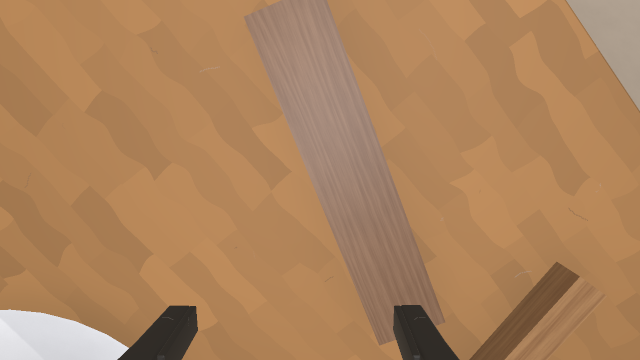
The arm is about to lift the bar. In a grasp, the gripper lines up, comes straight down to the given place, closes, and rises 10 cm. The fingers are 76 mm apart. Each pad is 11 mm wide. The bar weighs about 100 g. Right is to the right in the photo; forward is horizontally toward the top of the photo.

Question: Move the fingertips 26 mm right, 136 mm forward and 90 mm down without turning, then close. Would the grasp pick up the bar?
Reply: No.

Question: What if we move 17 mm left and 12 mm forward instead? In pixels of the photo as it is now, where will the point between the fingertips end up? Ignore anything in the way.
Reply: [250, 289]

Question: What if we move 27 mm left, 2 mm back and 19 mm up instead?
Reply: [211, 353]
